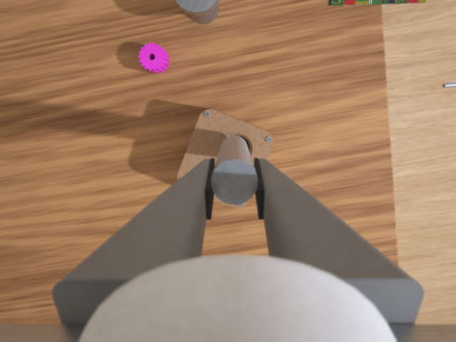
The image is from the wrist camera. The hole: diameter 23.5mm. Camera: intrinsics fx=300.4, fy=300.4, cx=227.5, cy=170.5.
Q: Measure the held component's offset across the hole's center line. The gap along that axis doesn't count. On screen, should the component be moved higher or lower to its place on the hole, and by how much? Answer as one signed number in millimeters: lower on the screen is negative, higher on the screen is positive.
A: -2.0 mm
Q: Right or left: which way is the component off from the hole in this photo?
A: It's off to the left.
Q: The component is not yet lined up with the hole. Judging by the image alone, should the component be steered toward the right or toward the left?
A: Toward the right
